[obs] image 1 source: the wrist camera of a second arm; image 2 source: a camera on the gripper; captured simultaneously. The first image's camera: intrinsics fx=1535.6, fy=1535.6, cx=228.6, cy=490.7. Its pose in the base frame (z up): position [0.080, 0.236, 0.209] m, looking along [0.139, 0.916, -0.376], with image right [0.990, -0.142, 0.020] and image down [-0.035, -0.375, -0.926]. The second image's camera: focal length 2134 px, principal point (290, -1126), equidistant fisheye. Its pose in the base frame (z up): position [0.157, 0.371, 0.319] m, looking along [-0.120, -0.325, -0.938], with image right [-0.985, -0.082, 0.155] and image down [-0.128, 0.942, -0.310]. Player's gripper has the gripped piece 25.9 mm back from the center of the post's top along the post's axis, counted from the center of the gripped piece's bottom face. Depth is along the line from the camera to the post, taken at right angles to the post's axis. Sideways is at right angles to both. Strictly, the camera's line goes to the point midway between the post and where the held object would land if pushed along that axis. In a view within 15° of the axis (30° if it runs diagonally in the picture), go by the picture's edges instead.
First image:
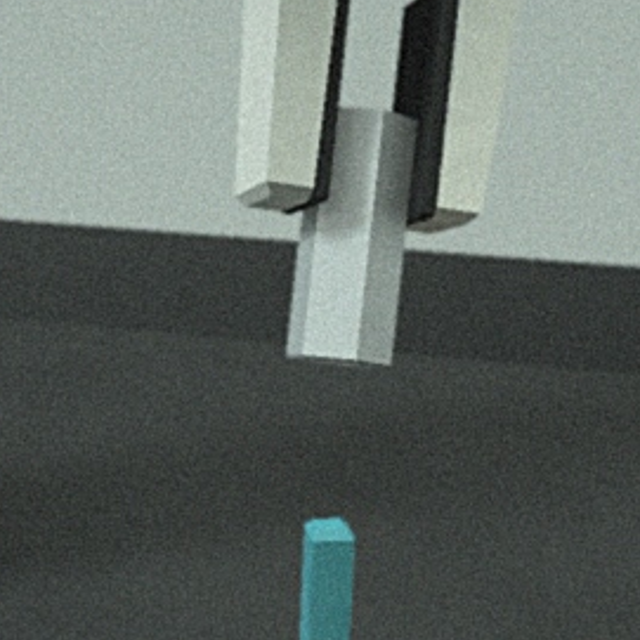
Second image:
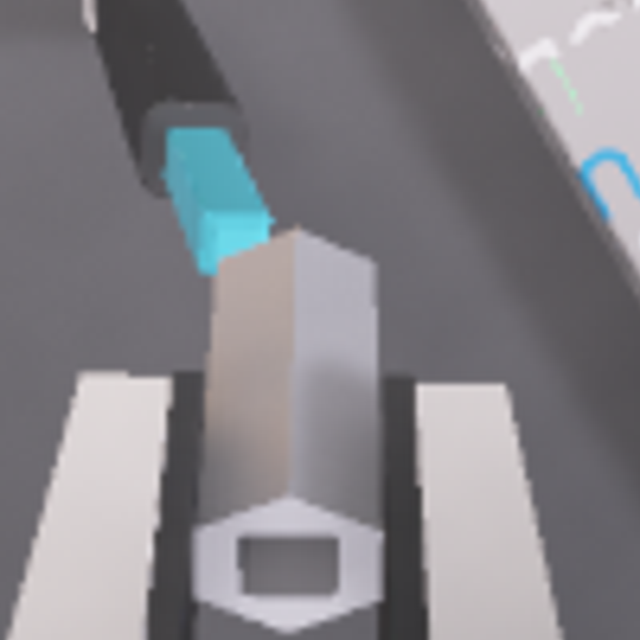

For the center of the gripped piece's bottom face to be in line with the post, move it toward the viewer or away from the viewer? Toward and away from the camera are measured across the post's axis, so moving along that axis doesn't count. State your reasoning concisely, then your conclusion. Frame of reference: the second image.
The second image: leading end at (295, 293), post at (236, 248)
The first image: leading end at (337, 362), post at (329, 524)
Let g be the gap along the axis, d the offset away from the second image's camera, and s the offset to the right in the second image
s ≈ 3.0 mm
In the second image it looks 5.4 mm out along the axis: 0.34 g + 0.94 d - 0.02 s = 5.4
In the first image it looks 22.0 mm out along the axis: 0.92 g + 0.3 d - 0.25 s = 22.0
Solving: g = 25.9 mm, d = -3.6 mm
=> away
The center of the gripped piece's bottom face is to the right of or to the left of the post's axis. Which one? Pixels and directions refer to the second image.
right
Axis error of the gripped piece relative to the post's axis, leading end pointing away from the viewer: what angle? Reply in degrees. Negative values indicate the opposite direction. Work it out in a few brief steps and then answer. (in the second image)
Leading end at (295, 293)
30 mm back along its center line: (289, 536)
If it were straight, that would be at (365, 429)
The difference has a component of 82.4 px away from the viewer
At about 12.11 px/mm, that's 82.4 / 12.11 = 6.8 mm
Its tail end leans asin(6.8 / 30) = 13° that way, so its leading end points toward the viewer
=> -13
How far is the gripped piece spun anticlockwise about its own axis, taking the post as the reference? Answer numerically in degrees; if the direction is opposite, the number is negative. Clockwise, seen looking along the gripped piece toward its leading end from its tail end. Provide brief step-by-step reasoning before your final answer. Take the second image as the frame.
Across its leading end, its midline runs from (217, 291) to (373, 294)
Matched to the post, that would run from (218, 286) to (372, 299)
So it's rolled about 6° anticlockwise
=> 6
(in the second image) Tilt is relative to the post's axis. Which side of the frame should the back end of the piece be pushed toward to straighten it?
Right
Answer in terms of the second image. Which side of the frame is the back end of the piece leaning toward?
Left
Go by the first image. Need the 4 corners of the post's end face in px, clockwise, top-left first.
(308, 517), (343, 516), (351, 530), (315, 532)
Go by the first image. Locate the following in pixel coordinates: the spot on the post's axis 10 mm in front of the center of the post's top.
(333, 460)
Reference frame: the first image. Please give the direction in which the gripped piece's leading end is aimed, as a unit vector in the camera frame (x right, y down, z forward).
[-0.11, 0.99, 0.04]
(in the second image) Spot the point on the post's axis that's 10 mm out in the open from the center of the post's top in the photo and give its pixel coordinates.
(251, 281)
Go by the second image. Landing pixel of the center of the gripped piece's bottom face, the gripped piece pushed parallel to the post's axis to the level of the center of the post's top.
(251, 204)
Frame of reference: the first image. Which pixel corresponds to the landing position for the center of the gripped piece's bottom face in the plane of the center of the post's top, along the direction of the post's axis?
(329, 537)
